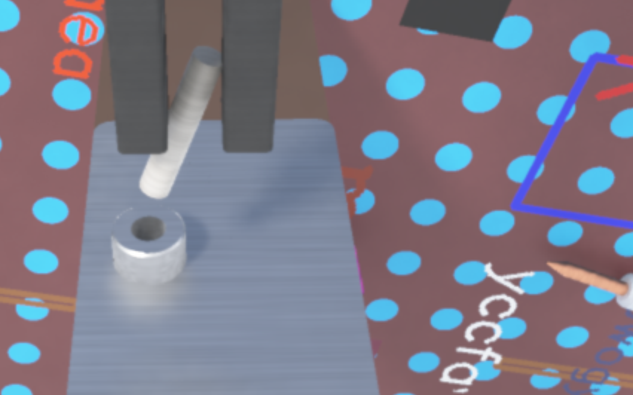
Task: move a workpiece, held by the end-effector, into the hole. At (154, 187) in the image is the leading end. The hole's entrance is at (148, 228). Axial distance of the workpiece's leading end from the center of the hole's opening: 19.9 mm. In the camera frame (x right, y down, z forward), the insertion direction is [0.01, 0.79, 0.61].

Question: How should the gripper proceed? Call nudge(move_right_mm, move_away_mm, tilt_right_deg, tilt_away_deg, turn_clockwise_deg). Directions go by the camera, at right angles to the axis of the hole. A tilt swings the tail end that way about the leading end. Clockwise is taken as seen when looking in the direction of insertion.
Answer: nudge(-1.4, 10.8, -19, 0, 0)

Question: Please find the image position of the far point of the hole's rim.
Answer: (147, 216)

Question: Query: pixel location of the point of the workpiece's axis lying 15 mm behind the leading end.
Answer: (182, 119)

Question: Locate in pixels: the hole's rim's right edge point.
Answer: (166, 227)

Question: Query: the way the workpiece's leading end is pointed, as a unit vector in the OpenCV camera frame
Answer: [-0.33, 0.76, 0.56]

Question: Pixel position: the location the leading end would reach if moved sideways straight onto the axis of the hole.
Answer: (144, 146)

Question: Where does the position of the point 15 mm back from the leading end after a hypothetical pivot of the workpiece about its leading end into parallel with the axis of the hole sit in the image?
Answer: (151, 116)

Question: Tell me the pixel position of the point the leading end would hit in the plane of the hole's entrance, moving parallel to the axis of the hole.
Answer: (157, 270)
